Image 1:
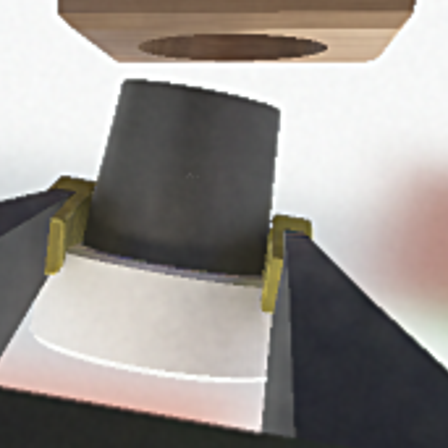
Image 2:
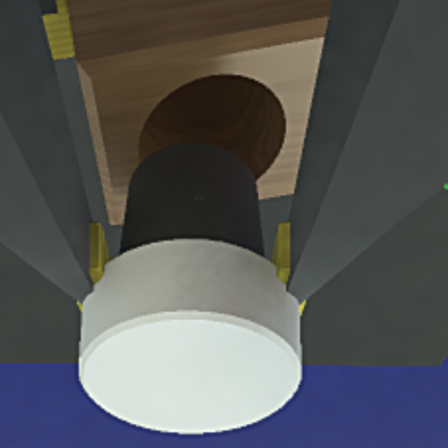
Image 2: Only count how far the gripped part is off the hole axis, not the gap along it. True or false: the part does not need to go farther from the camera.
True
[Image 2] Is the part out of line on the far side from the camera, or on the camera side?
On the far side from the camera, 4.8 mm.
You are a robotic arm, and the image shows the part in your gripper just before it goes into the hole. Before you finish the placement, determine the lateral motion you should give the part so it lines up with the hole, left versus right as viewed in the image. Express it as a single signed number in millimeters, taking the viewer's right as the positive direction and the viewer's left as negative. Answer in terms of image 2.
+6.5 mm
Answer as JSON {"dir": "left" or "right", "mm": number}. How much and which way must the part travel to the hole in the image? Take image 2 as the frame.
{"dir": "right", "mm": 6.5}
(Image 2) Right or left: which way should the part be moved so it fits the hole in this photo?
right
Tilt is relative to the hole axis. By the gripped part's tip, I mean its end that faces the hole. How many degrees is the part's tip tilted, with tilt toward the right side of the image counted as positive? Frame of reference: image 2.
10°
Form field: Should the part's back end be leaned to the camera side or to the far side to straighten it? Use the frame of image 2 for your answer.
The back end should be leaned 3° to the far side.
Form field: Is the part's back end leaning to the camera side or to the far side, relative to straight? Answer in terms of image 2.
The back end leans 3° to the camera side.
